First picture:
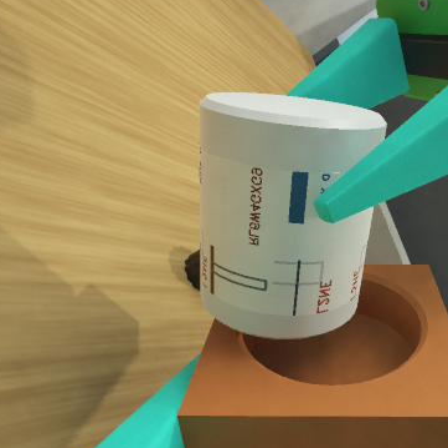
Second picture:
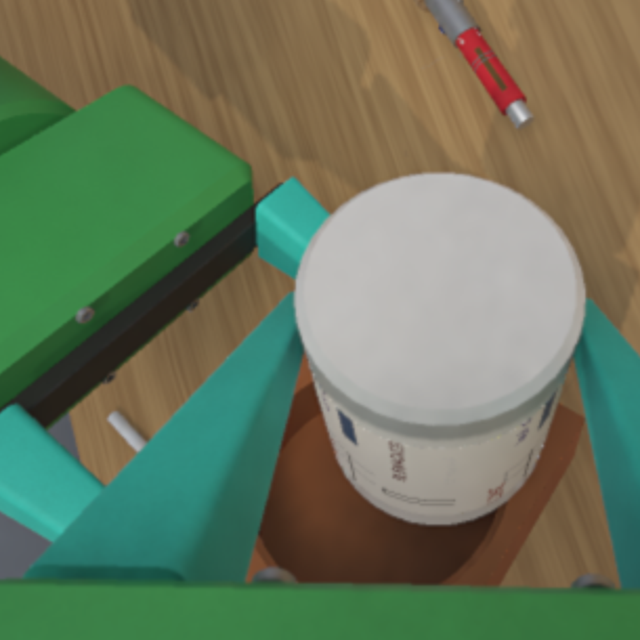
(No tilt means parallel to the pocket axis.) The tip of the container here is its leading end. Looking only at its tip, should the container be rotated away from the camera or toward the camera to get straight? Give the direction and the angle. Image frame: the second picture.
Toward the camera, 7.9°
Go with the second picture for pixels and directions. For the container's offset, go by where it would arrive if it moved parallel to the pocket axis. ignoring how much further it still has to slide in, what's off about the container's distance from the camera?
it's too far
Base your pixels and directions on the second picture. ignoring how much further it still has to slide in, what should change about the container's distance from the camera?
make it closer
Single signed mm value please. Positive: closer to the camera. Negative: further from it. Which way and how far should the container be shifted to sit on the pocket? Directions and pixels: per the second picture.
11.3
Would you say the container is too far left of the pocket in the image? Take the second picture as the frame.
No
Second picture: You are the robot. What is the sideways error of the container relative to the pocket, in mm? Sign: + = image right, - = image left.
+16.4 mm
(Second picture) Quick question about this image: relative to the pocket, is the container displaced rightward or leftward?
It's displaced rightward.
